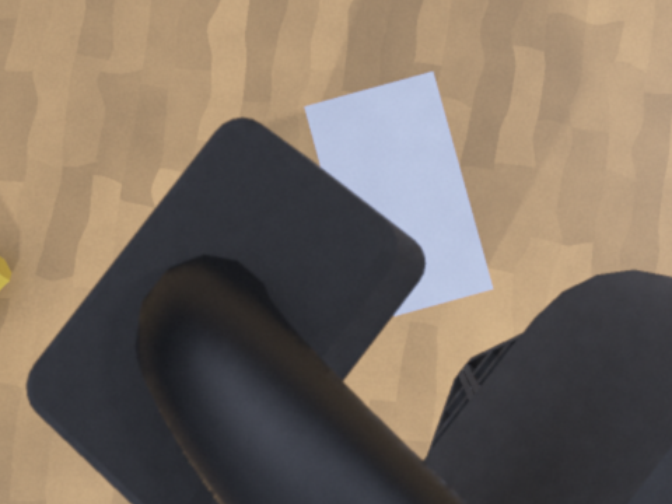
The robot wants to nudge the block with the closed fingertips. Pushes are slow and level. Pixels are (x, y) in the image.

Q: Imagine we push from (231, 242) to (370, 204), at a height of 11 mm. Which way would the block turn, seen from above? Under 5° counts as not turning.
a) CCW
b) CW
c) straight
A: c
